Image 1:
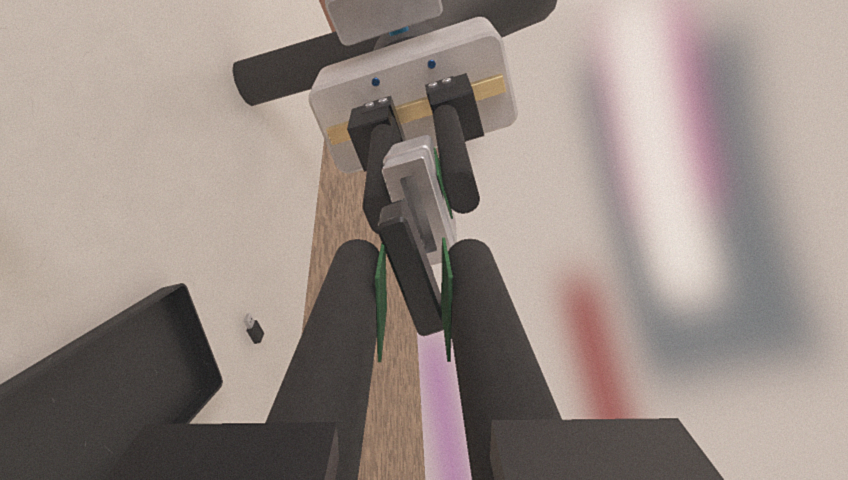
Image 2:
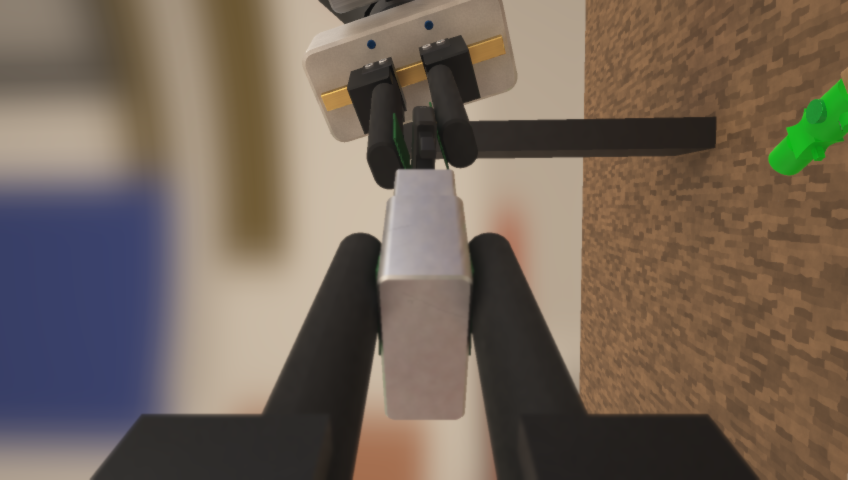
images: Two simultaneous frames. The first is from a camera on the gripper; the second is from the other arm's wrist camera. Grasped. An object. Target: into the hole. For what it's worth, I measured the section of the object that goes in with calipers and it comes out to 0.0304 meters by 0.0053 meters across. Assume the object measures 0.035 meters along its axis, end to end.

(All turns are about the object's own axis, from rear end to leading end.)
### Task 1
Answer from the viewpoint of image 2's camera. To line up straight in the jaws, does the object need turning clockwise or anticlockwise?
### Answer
Anticlockwise
